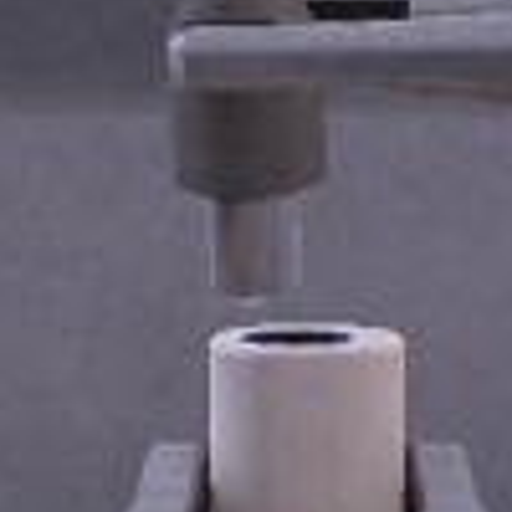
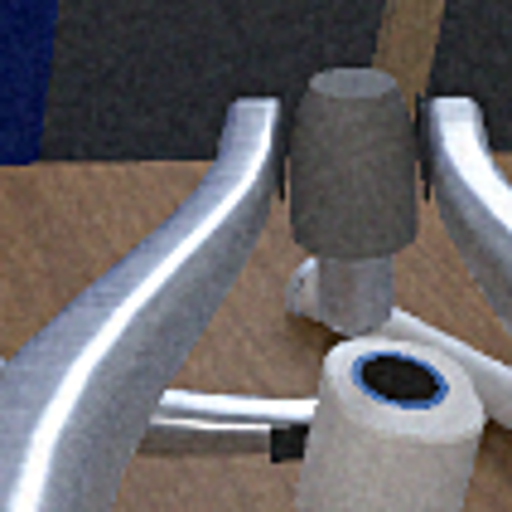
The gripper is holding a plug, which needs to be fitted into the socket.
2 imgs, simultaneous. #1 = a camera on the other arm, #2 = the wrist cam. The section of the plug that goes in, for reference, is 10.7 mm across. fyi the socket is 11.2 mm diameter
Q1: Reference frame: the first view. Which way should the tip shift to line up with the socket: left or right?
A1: right

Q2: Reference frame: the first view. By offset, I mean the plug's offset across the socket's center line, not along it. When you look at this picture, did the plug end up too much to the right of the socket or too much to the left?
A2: left

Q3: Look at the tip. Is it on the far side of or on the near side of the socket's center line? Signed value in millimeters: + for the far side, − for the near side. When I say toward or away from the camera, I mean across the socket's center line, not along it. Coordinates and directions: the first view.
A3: -6.7

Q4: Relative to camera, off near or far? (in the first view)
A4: Near

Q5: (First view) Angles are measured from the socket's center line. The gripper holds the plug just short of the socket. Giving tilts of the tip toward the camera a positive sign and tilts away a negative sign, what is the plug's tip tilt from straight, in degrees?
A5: -11°

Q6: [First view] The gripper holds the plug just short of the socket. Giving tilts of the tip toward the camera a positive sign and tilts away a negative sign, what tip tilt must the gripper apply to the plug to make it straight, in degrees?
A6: +11°
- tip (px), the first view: (257, 295)
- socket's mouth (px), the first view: (296, 337)
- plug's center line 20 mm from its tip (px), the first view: (248, 124)
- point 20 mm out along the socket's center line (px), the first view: (296, 171)
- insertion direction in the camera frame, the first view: [0.00, 0.98, 0.20]
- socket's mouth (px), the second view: (399, 379)
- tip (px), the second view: (355, 321)
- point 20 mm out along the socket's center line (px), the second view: (429, 252)
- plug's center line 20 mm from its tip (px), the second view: (353, 190)
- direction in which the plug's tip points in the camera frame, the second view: [0.02, 0.95, 0.32]
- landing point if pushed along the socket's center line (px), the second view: (347, 357)
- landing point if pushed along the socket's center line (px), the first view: (257, 346)

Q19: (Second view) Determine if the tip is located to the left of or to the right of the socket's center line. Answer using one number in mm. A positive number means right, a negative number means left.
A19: -7.8

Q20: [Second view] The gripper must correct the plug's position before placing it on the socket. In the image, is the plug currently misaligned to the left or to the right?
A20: To the left
